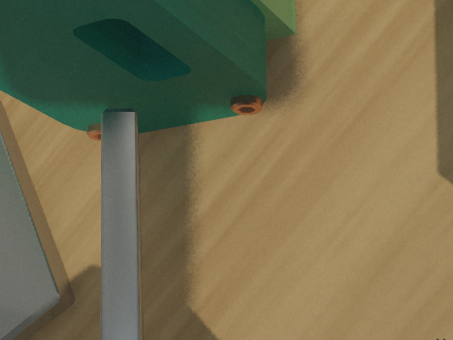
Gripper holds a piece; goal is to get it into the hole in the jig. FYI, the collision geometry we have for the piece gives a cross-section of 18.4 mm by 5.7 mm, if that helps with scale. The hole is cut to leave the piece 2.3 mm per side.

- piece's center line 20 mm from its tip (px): (122, 248)
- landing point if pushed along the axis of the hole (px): (124, 78)
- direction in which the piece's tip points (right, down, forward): [0.01, -0.86, 0.50]
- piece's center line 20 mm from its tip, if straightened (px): (114, 248)
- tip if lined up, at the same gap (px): (130, 103)
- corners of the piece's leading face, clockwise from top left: (105, 108), (132, 107), (135, 145), (111, 145)
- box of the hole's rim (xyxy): [65, 15, 197, 83]
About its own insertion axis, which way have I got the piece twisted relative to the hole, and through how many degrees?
Clockwise, through 32 degrees.
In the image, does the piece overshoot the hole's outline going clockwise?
Yes.
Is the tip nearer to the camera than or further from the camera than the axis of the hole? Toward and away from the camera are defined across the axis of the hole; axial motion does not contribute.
further
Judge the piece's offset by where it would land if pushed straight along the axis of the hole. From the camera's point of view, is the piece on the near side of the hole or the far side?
The far side.
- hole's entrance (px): (133, 52)
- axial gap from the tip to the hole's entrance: 9.0 mm
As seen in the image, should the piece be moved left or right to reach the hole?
Right
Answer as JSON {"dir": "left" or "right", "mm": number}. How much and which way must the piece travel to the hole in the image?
{"dir": "right", "mm": 1.3}
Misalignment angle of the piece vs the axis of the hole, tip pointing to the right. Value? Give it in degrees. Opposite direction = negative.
-4
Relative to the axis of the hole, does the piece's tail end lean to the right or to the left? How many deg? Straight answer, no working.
right, 4°
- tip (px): (121, 127)
